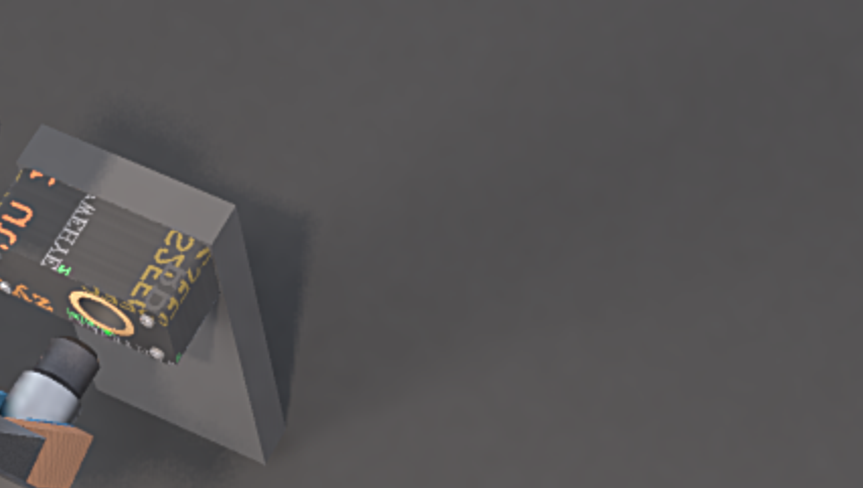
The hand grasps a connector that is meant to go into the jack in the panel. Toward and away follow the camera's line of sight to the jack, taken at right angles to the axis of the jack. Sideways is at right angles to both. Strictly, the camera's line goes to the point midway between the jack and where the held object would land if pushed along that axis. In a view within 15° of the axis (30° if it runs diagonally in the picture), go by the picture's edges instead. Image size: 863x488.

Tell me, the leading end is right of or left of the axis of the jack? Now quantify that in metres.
0.000 m
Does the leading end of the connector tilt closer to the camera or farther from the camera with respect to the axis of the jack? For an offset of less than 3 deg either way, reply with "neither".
neither
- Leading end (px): (80, 347)
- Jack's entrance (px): (101, 313)
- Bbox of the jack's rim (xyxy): [77, 296, 126, 330]
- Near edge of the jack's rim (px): (107, 305)
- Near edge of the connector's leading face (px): (83, 342)
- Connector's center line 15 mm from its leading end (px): (49, 395)
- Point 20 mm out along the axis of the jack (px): (62, 376)
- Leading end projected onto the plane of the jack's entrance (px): (101, 313)
